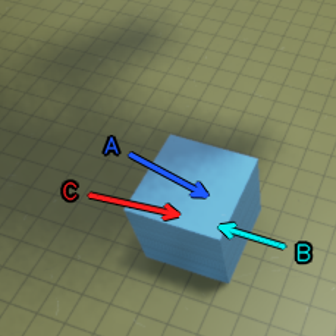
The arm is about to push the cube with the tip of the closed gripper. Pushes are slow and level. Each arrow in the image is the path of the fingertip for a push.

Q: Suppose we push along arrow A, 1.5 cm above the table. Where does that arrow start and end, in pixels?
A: From [130, 154] to [205, 194]

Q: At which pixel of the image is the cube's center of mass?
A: [199, 209]

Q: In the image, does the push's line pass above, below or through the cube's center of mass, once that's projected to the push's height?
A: Above it

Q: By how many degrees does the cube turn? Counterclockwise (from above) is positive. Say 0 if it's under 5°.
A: -33
